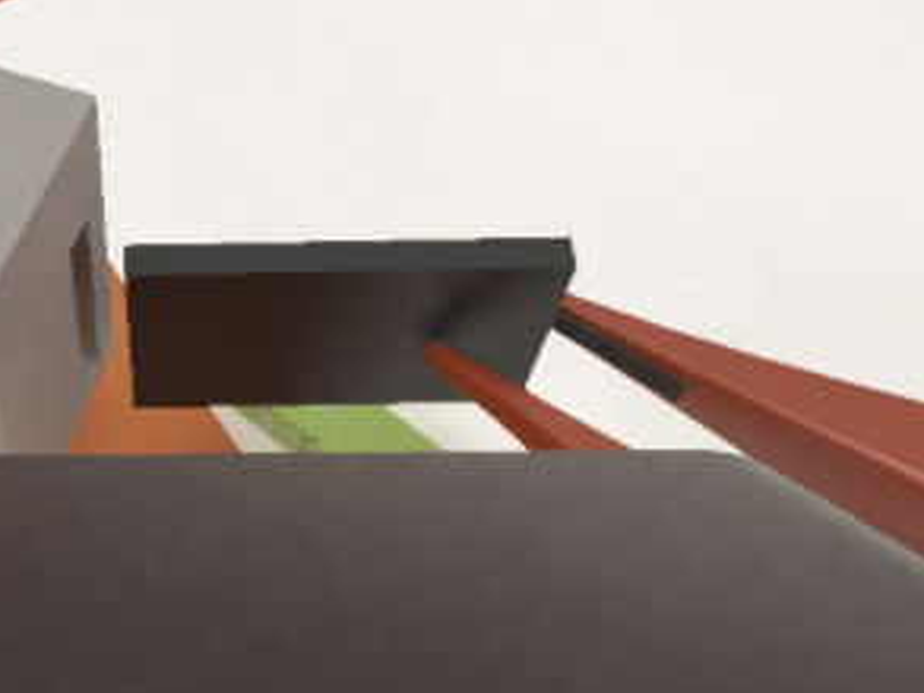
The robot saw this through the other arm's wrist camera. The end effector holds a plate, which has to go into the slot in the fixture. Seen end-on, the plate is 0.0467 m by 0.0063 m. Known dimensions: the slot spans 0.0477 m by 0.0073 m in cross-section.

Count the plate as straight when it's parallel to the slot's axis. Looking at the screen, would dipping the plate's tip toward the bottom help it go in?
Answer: No
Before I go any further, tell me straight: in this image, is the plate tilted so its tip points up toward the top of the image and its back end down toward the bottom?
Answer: No
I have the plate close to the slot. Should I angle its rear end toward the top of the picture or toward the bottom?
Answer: Bottom
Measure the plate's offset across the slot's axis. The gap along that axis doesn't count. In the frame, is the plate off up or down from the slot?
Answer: down
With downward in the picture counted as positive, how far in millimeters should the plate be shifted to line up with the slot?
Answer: -1.4 mm
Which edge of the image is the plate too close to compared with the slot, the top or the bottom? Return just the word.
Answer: bottom
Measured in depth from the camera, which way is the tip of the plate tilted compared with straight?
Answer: Toward the camera
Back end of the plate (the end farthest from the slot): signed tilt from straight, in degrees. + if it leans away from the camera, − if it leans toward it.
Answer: 11°
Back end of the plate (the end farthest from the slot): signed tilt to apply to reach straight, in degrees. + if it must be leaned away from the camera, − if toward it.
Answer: -11°
